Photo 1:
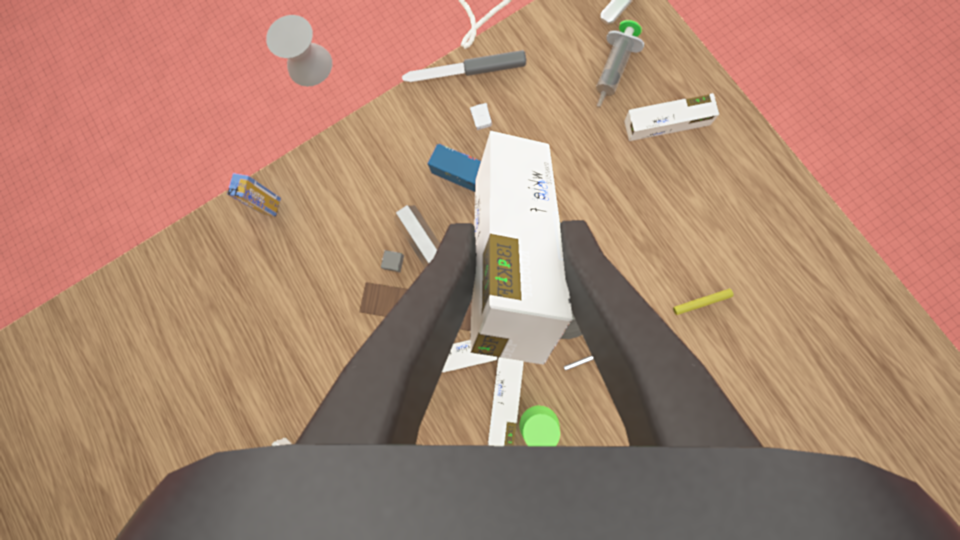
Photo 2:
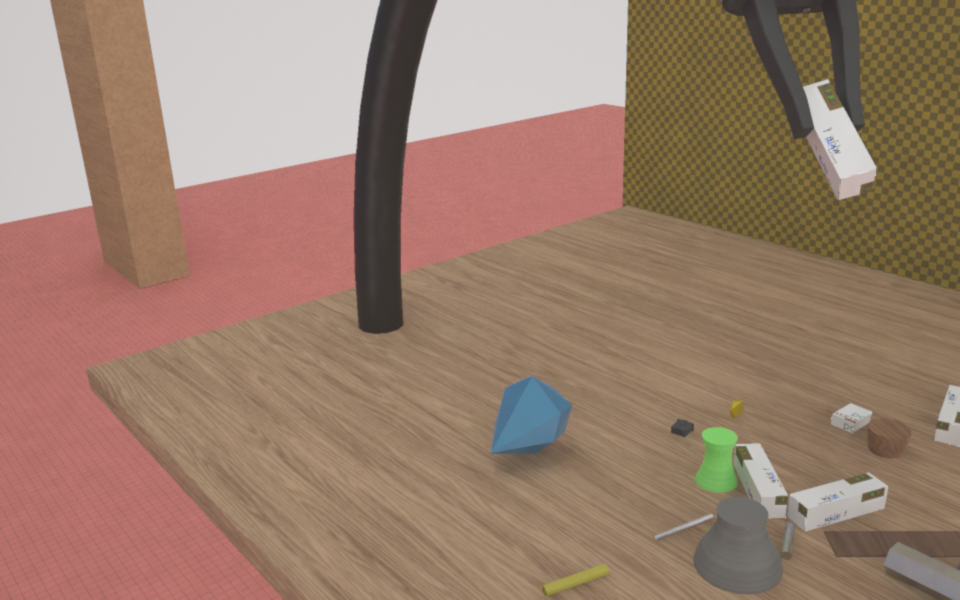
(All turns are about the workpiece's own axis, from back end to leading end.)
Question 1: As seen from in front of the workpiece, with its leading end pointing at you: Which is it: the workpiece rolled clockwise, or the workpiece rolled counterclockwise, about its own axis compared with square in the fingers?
Counterclockwise
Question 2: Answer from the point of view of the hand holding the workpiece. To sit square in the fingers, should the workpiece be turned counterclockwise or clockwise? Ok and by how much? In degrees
Counterclockwise, 18 degrees
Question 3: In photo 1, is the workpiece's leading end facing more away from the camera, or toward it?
Away
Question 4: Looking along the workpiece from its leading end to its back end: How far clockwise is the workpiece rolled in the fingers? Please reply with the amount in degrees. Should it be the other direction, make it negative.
-18
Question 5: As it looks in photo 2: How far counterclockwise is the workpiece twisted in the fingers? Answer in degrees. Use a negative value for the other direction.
18
